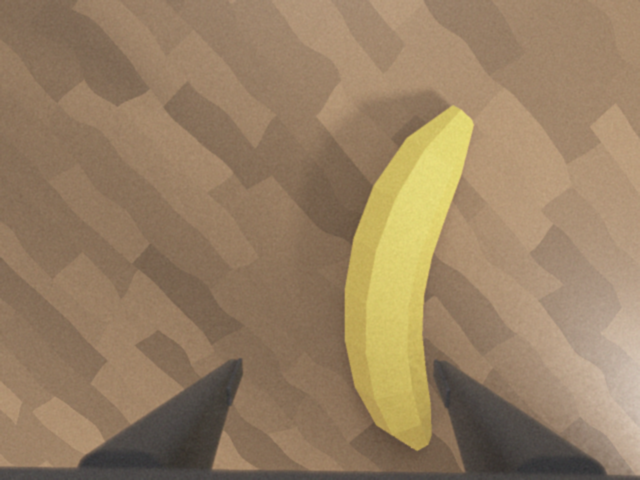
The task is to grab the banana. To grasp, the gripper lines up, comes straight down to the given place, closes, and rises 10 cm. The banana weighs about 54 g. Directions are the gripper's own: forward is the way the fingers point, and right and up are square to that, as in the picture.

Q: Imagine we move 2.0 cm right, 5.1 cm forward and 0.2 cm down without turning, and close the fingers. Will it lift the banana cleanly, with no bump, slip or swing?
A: No

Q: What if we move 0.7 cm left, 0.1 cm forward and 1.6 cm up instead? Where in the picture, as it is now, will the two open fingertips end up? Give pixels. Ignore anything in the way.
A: (209, 303) and (404, 304)

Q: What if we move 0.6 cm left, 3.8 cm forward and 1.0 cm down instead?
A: (246, 338) and (389, 339)

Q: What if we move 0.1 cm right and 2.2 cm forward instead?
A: (261, 329) and (423, 330)

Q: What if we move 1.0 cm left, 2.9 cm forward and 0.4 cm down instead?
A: (229, 334) and (382, 334)

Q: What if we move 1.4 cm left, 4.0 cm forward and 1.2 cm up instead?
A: (219, 272) and (366, 272)

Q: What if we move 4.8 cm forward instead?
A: (268, 299) and (406, 299)

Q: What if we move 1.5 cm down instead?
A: (246, 422) and (431, 424)
